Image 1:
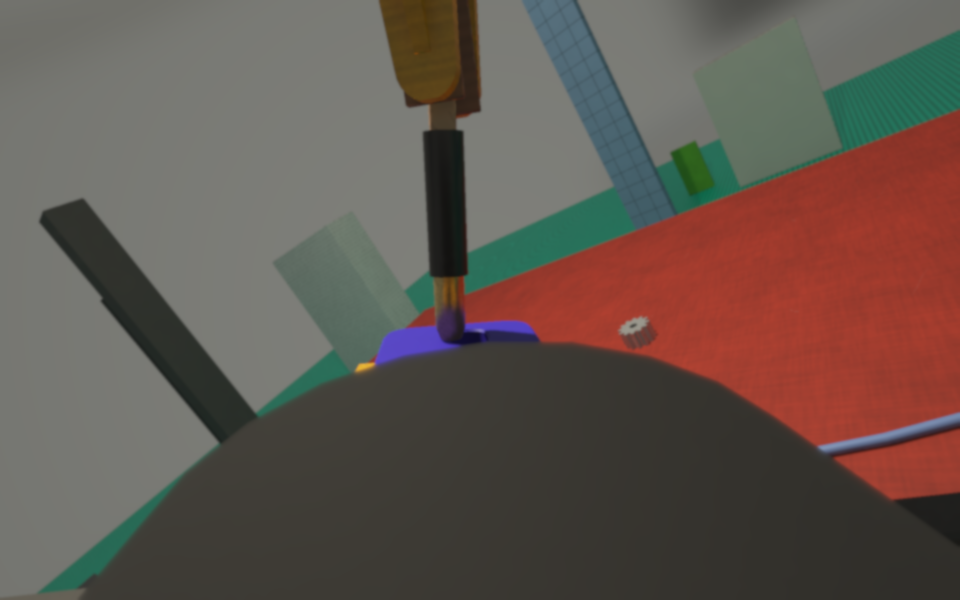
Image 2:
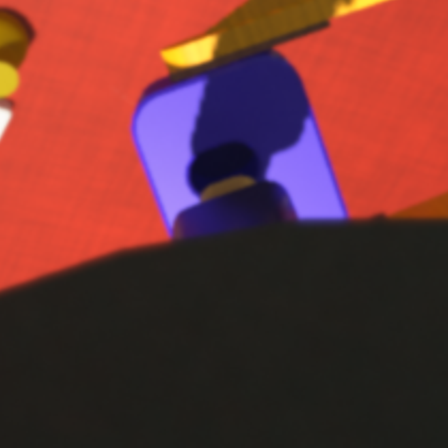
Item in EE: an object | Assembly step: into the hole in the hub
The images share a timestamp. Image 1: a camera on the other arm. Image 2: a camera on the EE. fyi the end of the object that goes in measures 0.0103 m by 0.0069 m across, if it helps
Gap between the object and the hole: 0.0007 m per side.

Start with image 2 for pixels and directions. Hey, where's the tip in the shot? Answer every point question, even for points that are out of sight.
(229, 197)
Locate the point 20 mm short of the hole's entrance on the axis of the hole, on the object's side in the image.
(228, 201)
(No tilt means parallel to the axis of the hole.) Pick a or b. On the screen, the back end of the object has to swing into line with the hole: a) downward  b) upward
a
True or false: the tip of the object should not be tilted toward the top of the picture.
False
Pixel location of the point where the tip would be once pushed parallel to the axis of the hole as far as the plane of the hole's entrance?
(229, 197)
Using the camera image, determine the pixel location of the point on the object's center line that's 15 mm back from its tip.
(233, 219)
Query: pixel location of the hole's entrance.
(224, 171)
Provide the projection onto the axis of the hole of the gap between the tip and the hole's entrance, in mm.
0.2
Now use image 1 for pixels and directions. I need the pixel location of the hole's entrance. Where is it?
(469, 336)
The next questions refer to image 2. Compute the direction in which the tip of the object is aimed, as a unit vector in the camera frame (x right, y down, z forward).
[-0.11, -0.13, 0.99]
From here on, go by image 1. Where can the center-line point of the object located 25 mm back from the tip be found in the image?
(446, 229)
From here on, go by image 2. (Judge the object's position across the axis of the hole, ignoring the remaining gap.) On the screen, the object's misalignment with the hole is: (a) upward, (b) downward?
(b) downward
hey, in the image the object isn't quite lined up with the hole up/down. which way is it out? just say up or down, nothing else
down
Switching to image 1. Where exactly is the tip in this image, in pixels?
(451, 336)
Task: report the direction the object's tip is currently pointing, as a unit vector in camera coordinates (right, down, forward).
[0.03, 0.98, 0.22]
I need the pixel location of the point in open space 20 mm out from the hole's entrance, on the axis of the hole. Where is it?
(464, 251)
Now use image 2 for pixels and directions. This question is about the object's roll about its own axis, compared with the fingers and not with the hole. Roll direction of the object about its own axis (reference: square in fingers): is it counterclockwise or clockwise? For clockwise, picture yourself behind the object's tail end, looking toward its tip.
counterclockwise
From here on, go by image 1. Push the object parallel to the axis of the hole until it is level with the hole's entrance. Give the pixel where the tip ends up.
(451, 337)
